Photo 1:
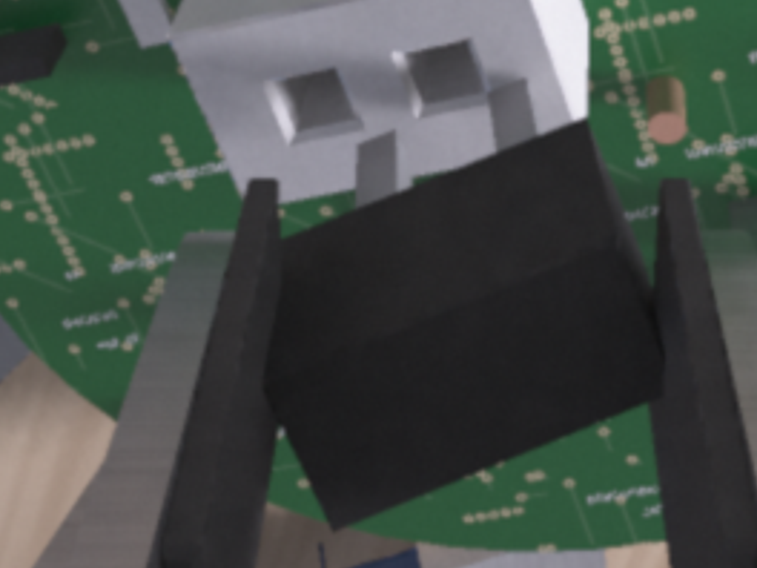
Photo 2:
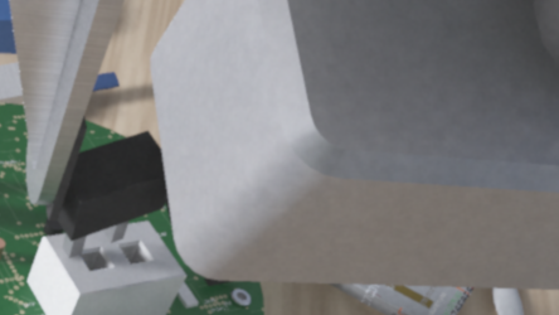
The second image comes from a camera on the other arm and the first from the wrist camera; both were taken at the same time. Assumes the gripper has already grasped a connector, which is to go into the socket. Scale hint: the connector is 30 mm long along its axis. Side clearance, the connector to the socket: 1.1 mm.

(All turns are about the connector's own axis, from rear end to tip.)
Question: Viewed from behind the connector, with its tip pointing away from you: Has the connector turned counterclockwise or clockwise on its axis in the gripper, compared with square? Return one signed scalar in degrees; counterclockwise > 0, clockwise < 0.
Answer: 22
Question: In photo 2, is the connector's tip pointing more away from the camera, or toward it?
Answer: Away
